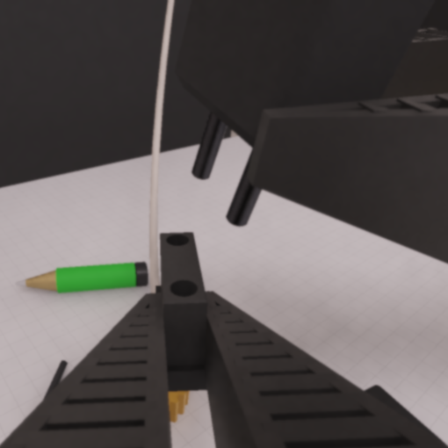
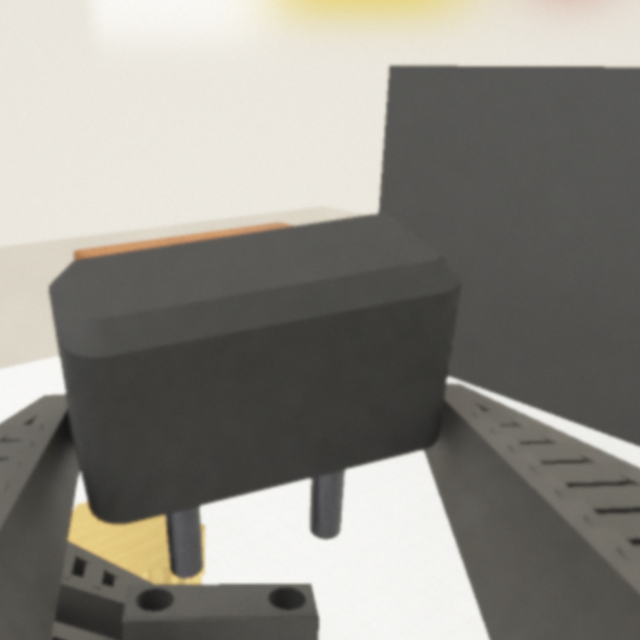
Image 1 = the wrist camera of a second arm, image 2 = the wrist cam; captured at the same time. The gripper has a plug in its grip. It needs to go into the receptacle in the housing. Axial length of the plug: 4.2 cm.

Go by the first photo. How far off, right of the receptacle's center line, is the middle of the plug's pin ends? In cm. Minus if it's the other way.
0.71
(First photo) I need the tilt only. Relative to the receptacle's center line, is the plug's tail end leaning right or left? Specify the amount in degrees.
Right, 15°
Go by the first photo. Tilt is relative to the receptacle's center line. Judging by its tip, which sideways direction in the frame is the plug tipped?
Left
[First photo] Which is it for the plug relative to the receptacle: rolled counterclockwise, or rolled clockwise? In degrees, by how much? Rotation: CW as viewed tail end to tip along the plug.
Counterclockwise, 16°
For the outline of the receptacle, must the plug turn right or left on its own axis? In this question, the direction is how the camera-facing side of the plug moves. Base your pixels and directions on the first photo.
Left
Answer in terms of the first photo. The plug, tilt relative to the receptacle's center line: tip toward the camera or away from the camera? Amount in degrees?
Away, 1°
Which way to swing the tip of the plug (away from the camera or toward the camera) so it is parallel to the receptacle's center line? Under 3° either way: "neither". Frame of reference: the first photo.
neither
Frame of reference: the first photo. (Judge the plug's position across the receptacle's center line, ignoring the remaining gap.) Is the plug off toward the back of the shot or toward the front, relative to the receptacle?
Toward the back
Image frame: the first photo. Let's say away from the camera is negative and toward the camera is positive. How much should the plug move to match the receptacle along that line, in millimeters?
+5.2 mm
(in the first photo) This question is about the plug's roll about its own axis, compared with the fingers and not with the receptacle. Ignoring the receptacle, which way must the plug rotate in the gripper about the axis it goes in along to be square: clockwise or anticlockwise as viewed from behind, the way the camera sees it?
clockwise
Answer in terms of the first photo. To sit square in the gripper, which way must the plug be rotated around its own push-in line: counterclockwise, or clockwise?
It must be rotated clockwise, by 16 degrees.
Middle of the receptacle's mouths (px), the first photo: (180, 261)
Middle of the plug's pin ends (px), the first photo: (216, 197)
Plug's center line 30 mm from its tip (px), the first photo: (274, 37)
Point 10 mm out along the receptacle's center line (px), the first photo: (180, 220)
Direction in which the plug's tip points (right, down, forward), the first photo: [-0.25, 0.79, 0.57]
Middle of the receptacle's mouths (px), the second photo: (221, 599)
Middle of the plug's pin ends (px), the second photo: (257, 548)
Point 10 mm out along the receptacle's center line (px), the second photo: (222, 537)
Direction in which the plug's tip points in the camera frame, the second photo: [0.02, 0.86, 0.52]
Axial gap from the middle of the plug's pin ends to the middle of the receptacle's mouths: 1.30 cm
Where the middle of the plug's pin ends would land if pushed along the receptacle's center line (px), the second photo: (254, 634)
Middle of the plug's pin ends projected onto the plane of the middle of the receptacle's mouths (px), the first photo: (212, 250)
